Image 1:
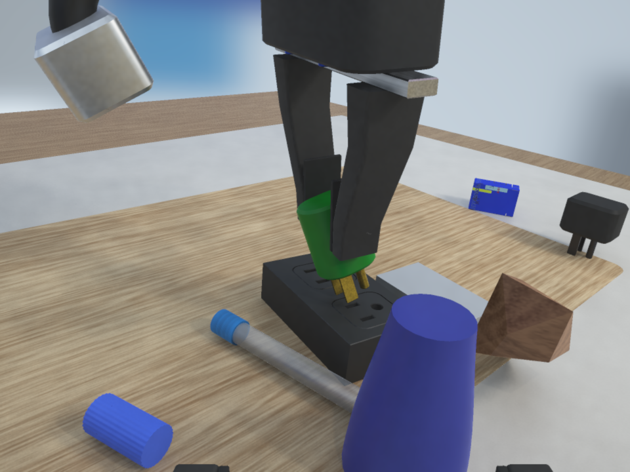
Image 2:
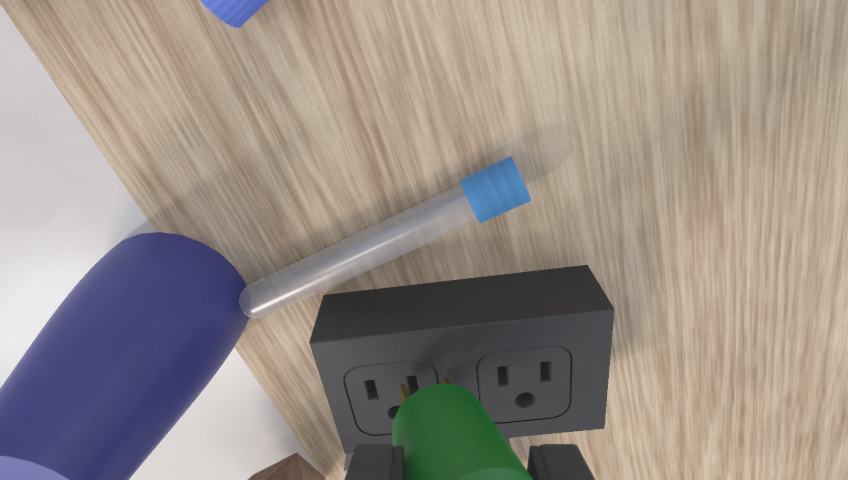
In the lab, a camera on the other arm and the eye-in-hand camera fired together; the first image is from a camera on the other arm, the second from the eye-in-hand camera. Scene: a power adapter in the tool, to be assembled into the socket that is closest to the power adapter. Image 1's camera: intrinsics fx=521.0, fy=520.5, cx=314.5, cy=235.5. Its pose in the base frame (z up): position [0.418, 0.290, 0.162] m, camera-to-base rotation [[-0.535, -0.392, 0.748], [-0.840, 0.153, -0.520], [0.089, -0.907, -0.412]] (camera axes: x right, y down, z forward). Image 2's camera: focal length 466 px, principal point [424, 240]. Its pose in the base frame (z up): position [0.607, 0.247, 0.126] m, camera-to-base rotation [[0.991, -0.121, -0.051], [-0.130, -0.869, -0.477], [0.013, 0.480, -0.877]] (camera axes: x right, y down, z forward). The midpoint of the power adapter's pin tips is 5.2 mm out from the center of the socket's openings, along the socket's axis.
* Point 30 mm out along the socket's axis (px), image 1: [375, 256]
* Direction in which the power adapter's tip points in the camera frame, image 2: [-0.23, -0.16, 0.96]
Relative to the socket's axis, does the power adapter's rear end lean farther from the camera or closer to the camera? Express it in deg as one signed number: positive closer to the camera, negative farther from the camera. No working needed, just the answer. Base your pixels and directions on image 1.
0
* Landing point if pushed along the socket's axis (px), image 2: [424, 393]
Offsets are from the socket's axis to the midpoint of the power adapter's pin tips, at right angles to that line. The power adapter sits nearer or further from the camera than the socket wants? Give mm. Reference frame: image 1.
Further, 5.9 mm.
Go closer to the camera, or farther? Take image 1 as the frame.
Closer.
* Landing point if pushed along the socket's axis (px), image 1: [354, 300]
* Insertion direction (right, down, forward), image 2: [-0.01, -0.48, 0.88]
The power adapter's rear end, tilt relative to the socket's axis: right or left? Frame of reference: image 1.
Left
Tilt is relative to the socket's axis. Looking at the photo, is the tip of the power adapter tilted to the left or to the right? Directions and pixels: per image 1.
To the right.
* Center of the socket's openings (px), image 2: [395, 399]
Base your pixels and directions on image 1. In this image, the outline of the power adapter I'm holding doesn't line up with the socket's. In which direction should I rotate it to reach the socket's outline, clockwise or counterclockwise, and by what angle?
Counterclockwise, 7°.
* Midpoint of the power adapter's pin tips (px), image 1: [355, 292]
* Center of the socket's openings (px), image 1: [367, 309]
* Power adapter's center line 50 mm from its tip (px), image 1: [327, 202]
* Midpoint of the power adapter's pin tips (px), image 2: [424, 406]
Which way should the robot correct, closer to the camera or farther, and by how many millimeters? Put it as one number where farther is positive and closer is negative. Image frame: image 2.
+3.1 mm
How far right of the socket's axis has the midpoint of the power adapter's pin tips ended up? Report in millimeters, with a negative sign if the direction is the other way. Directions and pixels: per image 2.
8.9
